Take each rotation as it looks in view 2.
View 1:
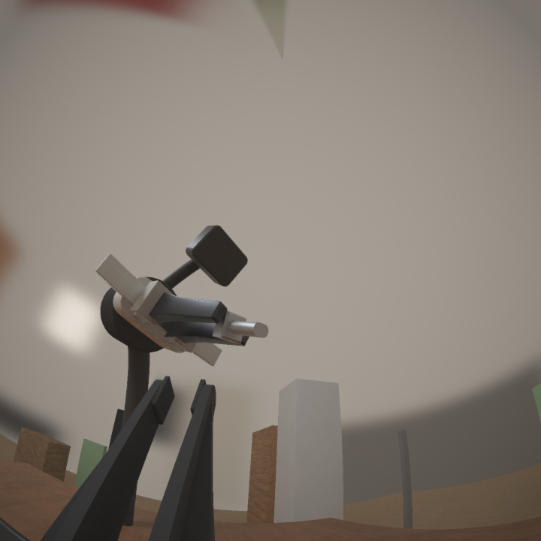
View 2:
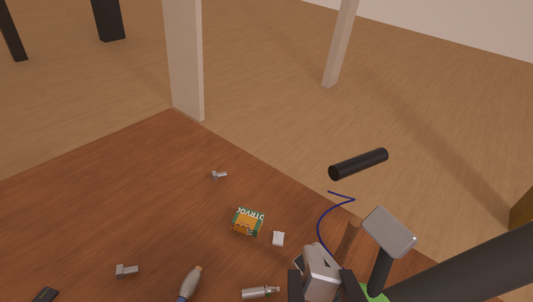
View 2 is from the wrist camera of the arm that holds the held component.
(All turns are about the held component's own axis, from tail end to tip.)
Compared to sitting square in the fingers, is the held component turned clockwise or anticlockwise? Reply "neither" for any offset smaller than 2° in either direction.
clockwise
